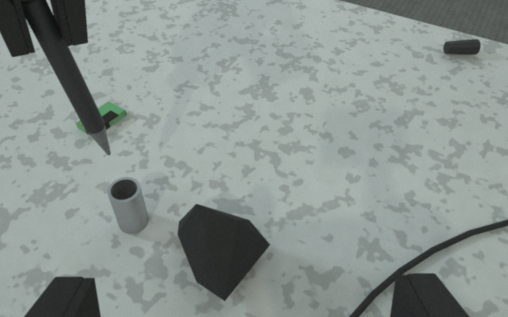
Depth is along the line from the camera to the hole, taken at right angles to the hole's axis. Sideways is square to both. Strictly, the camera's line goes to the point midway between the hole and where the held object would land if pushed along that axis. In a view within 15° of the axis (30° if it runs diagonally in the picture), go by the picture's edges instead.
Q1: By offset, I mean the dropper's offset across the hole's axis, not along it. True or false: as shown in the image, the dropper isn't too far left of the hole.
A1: False

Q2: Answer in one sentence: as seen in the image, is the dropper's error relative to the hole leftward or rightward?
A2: Its error is leftward.

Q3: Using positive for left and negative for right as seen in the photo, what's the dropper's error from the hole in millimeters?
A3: +1.9 mm

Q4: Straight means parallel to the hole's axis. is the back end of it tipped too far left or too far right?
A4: left

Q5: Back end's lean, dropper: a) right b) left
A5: b

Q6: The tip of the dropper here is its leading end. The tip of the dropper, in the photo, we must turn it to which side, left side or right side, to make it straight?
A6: left

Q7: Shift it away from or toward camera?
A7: Toward

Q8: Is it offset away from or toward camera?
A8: Away

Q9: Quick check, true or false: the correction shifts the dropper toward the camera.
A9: True
